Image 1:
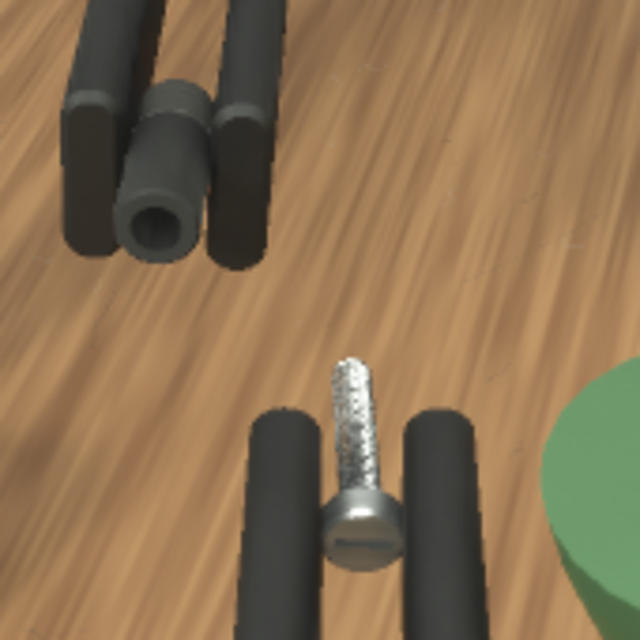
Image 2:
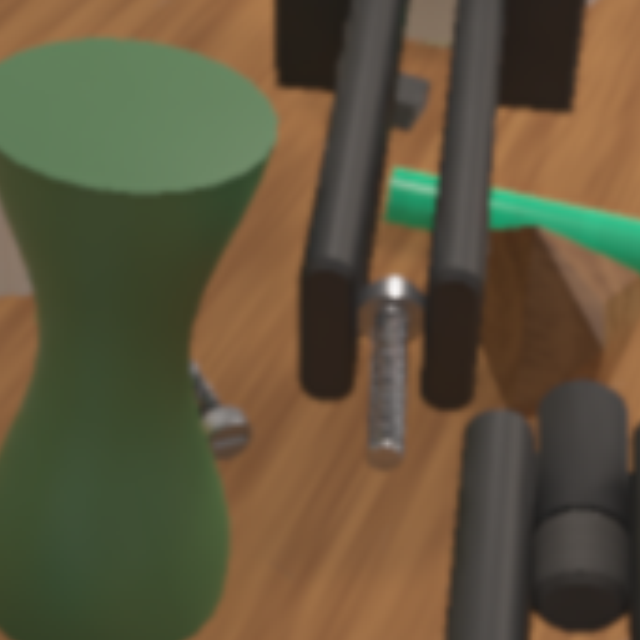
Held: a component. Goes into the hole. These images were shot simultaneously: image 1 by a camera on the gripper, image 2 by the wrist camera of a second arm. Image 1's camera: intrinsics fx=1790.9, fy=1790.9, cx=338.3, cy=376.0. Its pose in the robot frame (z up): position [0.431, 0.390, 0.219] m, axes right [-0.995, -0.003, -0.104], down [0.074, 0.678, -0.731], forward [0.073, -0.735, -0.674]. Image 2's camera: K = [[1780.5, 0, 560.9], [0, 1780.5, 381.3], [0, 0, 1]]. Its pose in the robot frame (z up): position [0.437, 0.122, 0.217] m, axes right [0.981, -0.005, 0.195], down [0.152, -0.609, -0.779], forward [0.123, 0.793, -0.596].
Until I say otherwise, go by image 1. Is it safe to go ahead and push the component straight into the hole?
No. Tilt the component's tail end 3° left, pivoting on its tip. Move the component 20.2 mm left and 11.6 mm to the near side. Then push it straight in.
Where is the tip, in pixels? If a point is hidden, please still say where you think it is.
(351, 373)
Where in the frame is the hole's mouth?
(156, 229)
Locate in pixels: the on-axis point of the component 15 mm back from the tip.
(358, 473)
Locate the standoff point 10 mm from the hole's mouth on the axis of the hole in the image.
(145, 286)
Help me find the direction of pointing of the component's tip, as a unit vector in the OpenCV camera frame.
[-0.04, -0.61, 0.79]
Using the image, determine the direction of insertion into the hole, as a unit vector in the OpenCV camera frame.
[0.01, -0.59, 0.81]
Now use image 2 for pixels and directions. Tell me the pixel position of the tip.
(384, 458)
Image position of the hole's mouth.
(582, 409)
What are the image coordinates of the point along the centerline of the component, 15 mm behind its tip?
(389, 359)
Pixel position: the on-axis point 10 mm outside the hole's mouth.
(583, 338)
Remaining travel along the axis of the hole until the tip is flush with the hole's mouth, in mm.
4.6 mm
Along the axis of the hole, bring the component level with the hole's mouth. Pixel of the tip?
(380, 491)
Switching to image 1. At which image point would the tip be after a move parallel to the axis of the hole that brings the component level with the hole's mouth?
(351, 347)
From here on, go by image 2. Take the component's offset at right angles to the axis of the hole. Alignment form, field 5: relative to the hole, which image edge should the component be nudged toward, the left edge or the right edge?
Right edge
